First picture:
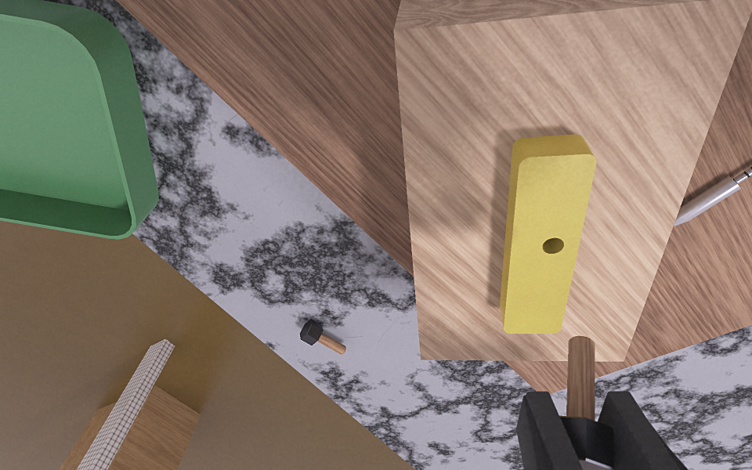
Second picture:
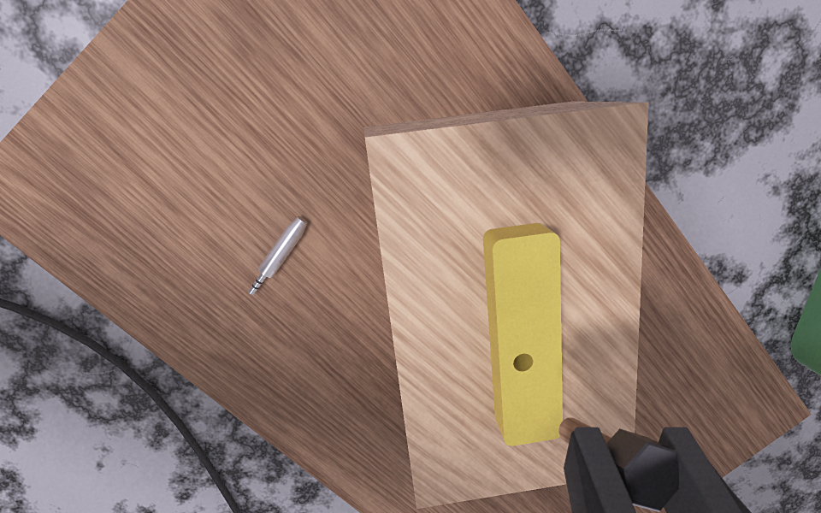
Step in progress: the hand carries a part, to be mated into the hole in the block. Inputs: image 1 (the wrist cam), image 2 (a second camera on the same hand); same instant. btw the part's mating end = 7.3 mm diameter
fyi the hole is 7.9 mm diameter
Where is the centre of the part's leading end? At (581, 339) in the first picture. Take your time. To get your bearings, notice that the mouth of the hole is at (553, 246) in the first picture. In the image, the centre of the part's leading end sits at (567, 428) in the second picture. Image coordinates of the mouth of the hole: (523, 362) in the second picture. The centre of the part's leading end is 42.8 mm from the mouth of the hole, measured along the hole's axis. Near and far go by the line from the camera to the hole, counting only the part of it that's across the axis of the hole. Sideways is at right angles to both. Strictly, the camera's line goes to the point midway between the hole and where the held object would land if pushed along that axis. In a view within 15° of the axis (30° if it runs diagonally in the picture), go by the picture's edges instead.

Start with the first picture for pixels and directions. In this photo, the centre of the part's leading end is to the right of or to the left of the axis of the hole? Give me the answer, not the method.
left
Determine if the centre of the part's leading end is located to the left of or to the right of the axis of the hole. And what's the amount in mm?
left, 0.9 mm
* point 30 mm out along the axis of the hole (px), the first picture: (572, 304)
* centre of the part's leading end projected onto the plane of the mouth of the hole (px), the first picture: (551, 250)
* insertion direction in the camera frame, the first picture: [0.09, -0.62, 0.78]
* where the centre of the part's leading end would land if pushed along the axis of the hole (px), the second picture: (523, 358)
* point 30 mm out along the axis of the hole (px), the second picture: (551, 409)
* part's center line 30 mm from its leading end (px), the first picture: (580, 442)
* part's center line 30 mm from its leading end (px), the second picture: (637, 468)
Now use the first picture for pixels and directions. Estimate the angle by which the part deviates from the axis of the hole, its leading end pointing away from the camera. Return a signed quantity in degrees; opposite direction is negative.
-12.5
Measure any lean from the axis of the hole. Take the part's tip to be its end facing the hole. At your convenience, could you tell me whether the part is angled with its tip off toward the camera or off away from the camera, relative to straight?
Toward
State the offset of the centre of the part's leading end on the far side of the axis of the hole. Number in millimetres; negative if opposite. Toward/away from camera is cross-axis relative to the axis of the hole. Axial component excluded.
1.8
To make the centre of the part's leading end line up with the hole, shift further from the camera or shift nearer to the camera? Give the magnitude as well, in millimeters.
nearer, 1.8 mm
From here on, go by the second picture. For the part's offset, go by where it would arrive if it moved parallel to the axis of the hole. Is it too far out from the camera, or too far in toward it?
Too far in toward the camera, 1.7 mm.
